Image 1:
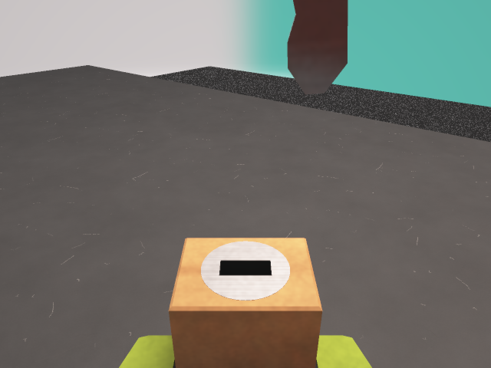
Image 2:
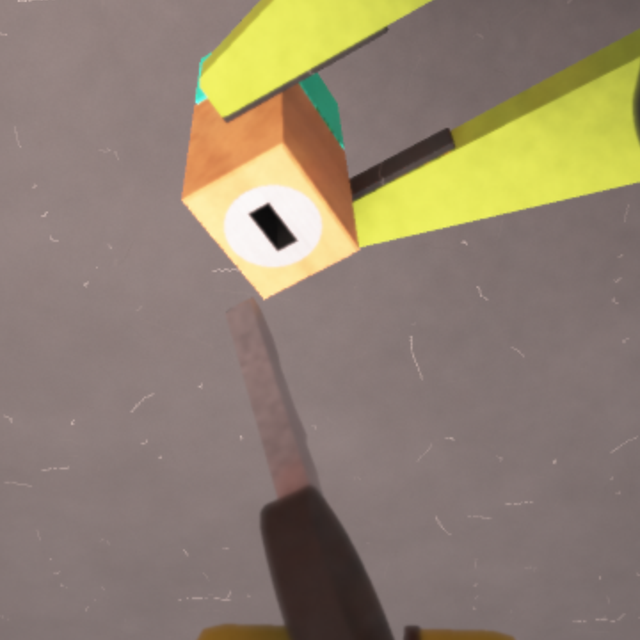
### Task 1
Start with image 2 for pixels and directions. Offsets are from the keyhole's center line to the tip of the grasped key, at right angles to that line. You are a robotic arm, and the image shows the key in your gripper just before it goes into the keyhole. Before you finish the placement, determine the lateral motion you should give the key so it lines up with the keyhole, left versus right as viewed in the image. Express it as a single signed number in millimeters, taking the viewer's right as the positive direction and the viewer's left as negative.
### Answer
+3.2 mm

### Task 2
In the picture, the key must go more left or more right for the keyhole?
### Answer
More right

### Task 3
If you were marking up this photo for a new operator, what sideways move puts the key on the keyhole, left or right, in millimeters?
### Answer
Right, 3.2 mm

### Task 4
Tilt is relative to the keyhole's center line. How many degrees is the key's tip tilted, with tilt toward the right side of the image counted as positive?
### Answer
-12°

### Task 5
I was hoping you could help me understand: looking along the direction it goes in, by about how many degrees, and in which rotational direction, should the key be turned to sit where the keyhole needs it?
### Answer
10° counterclockwise

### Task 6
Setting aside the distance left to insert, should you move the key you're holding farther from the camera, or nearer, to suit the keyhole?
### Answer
Farther

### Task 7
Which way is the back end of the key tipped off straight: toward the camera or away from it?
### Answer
The back end is tipped away from the camera.

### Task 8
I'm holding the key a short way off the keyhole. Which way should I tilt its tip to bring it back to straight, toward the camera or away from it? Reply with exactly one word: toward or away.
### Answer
away
